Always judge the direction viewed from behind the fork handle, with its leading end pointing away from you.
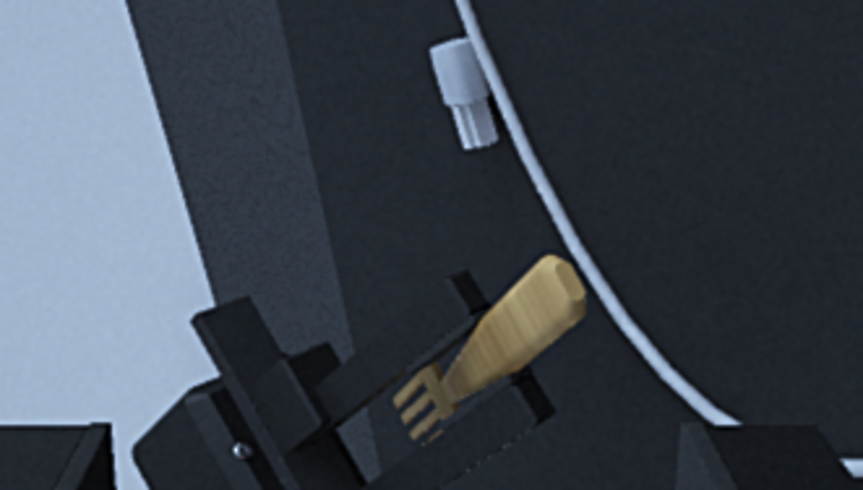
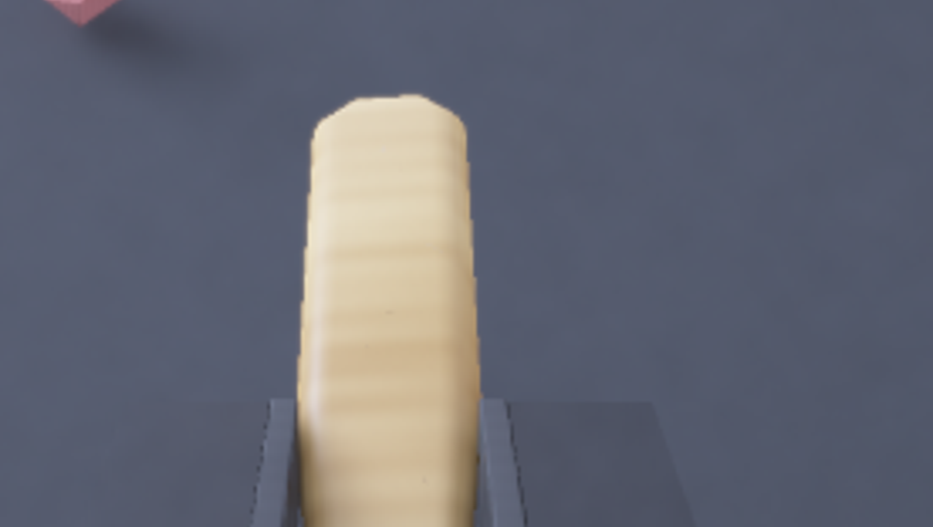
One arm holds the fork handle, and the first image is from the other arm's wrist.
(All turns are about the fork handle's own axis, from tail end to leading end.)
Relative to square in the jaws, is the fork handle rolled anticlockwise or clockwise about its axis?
anticlockwise
